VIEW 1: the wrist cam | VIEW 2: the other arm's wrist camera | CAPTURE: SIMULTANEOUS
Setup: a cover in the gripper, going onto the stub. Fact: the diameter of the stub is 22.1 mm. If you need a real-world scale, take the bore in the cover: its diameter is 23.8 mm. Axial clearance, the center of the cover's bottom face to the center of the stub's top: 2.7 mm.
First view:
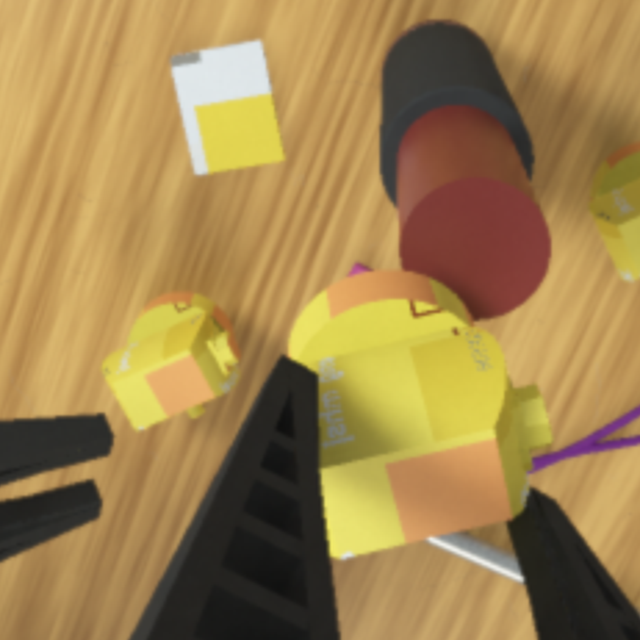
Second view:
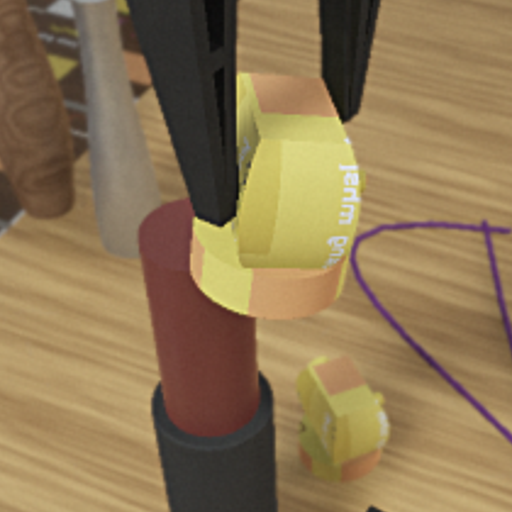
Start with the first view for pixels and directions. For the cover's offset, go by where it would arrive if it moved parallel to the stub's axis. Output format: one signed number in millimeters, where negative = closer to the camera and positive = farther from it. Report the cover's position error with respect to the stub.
14
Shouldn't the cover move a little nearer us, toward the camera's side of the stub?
Yes
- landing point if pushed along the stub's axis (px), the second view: (267, 282)
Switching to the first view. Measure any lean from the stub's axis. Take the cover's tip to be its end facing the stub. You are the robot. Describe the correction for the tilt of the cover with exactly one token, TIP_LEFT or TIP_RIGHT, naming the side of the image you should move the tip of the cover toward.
TIP_RIGHT
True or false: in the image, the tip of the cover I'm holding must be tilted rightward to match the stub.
True
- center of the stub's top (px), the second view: (194, 232)
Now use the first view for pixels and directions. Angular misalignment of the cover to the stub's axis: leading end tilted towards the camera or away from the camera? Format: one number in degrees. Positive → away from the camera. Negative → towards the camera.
-9
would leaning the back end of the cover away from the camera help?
no
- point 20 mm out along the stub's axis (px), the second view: (185, 147)
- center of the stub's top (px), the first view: (474, 250)
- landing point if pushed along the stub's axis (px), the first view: (382, 345)
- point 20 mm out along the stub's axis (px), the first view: (485, 299)
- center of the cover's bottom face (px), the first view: (382, 353)
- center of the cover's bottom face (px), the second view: (267, 271)
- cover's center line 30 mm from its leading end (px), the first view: (411, 479)
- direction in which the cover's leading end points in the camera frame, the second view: [-0.18, 0.74, 0.65]
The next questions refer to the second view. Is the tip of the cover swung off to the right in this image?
No.
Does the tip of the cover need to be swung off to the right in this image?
Yes.
